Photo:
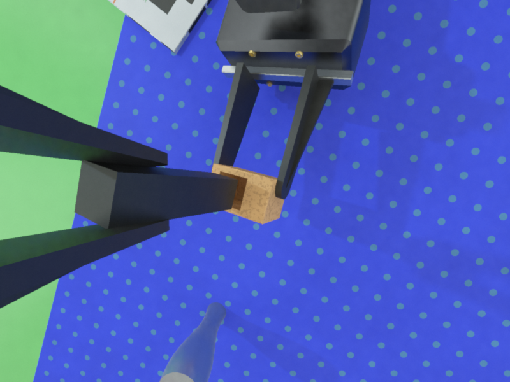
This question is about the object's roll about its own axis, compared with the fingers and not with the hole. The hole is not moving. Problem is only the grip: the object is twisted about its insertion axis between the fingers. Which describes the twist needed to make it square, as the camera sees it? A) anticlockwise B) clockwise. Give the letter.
A
